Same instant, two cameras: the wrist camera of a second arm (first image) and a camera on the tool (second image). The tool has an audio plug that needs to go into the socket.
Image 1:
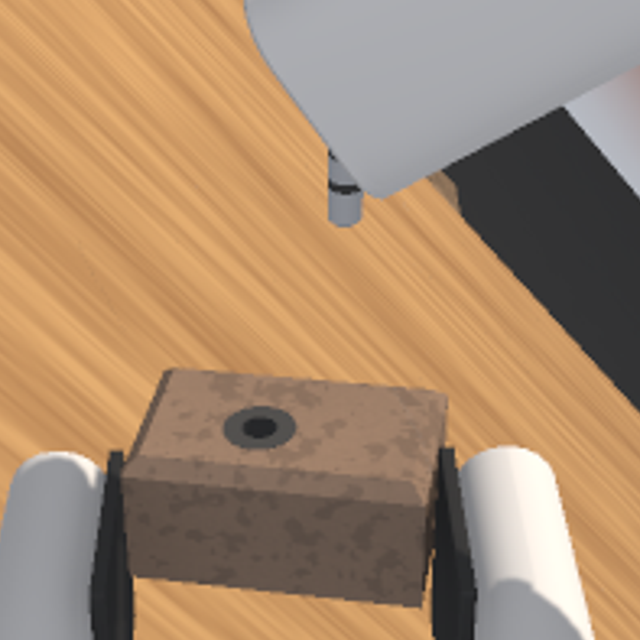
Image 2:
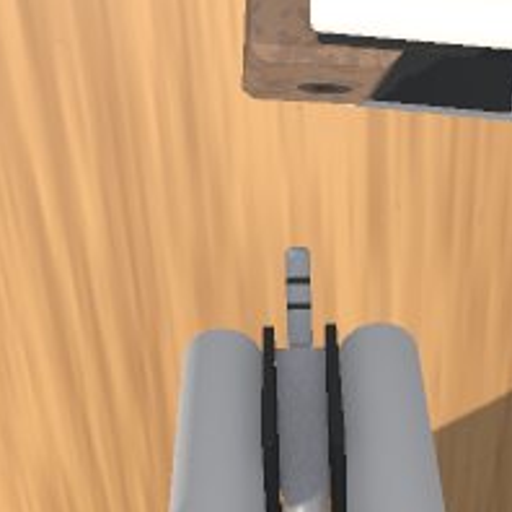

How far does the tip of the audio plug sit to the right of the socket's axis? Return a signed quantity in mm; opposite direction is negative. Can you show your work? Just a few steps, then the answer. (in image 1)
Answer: Leading end at (344, 220), socket at (259, 427)
Gap along the axis ≈ 24.0 mm
Pushed straight in, it lands at (344, 415)
Its miss has a component of 84.9 px to the right
Scale that way ≈ 9.18 px/mm
Offset = 84.9 / 9.18 = 9.2 mm
So: 9.2
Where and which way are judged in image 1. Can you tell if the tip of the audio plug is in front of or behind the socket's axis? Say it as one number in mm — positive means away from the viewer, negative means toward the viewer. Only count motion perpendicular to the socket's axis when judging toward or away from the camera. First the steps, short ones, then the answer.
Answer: Image 1: leading end at (344, 220), socket at (259, 427)
Image 2: leading end at (297, 247), socket at (324, 88)
Let g be the gap along the axis, d the offset away from image 1's camera, and s the offset to the right in image 1
s ≈ 9.3 mm
In image 1 it looks 20.4 mm out along the axis: 0.81 g + 0.59 d - 0.02 s = 20.4
In image 2 it looks -2.9 mm across the axis (right is positive): -0.99 d - 0.1 s = -2.9
Solving: g = 24.0 mm, d = 2.0 mm
So: 2.0
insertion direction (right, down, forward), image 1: [0.05, 0.76, 0.64]
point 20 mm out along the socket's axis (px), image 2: (318, 225)
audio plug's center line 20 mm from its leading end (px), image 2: (301, 390)
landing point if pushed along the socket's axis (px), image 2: (304, 75)
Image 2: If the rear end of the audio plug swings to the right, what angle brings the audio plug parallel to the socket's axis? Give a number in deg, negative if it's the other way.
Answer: -4
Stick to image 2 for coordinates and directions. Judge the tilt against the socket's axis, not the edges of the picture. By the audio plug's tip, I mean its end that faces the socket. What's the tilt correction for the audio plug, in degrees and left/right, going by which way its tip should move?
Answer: 4° right
